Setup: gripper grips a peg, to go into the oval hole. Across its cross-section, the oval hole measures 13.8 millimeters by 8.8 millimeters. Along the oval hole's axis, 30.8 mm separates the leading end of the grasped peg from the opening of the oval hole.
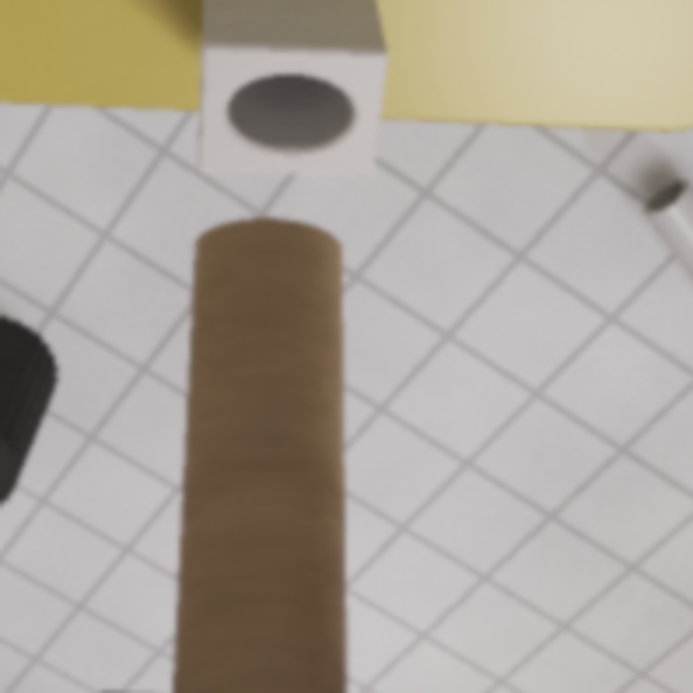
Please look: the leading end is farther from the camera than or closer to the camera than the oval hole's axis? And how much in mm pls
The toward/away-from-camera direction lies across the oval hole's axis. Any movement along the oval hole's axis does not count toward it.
closer, 1.4 mm
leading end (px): [268, 244]
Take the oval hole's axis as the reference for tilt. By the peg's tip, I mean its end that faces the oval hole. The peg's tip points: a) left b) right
b
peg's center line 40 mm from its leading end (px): [260, 650]
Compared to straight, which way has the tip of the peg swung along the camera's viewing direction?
Toward the camera
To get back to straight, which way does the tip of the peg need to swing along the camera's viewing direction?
Away from the camera
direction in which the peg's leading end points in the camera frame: [0.04, -0.86, 0.52]
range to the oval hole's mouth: 17.0 cm
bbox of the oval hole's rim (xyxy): [226, 74, 353, 151]
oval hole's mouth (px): [290, 113]
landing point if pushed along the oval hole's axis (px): [262, 103]
